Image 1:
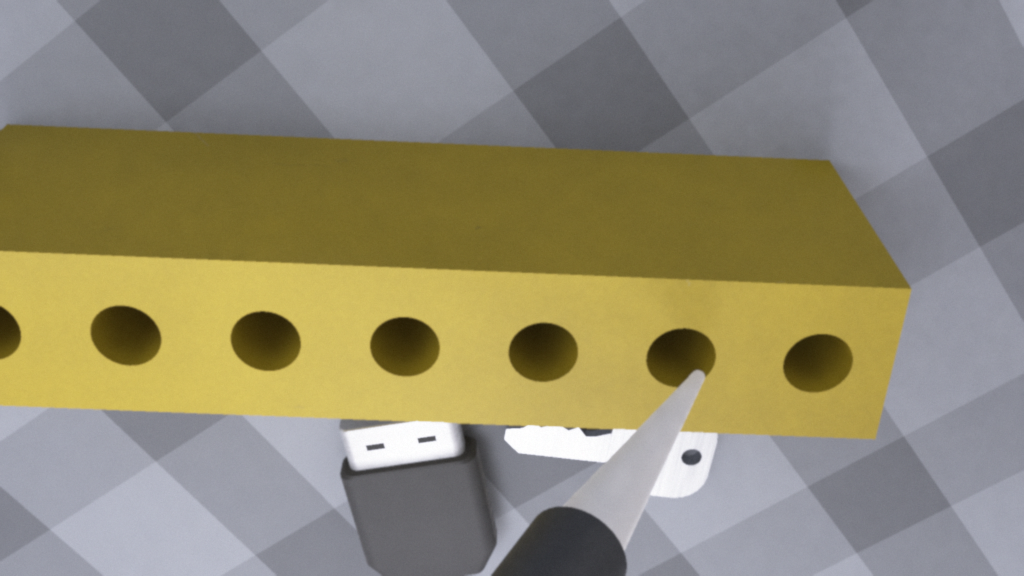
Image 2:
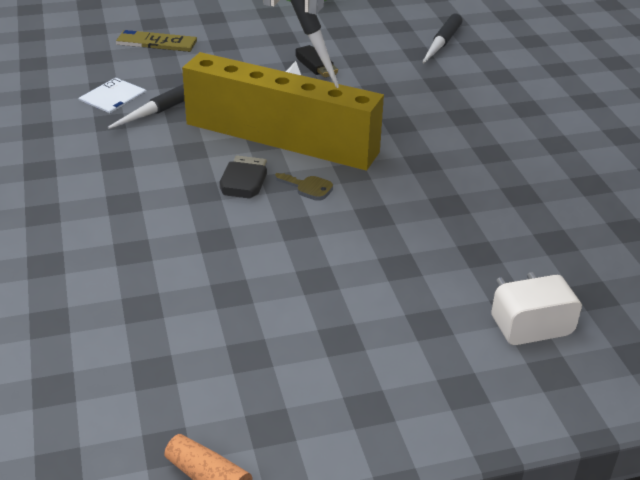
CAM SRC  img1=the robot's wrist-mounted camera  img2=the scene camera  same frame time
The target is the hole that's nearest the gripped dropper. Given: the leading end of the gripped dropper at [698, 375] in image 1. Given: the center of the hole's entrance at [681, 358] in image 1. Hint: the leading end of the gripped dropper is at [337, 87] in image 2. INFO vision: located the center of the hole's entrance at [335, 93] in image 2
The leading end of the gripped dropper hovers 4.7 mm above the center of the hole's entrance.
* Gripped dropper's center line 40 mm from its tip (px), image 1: [582, 543]
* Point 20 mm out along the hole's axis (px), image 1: [702, 442]
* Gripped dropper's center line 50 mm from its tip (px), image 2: [307, 17]
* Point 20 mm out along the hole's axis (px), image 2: [335, 66]
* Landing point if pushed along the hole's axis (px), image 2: [337, 93]
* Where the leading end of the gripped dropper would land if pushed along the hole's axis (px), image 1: [693, 357]
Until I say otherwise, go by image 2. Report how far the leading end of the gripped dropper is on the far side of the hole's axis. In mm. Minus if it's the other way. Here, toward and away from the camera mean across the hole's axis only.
-0.5
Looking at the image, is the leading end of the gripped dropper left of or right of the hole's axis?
Right
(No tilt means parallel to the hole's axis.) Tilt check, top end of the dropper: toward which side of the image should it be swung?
Right
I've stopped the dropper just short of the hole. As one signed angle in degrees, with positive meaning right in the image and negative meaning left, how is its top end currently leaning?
-25°
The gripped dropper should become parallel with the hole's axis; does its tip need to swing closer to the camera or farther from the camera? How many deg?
Farther, 11 degrees
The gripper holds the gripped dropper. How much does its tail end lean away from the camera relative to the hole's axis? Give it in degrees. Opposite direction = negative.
11
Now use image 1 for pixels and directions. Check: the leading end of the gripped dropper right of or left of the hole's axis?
Right
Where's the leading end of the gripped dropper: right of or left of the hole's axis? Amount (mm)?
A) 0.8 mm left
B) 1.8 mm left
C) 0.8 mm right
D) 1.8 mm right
D
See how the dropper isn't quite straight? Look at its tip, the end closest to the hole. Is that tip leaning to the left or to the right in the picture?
Right
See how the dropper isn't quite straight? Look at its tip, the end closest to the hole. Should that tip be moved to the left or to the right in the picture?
Left
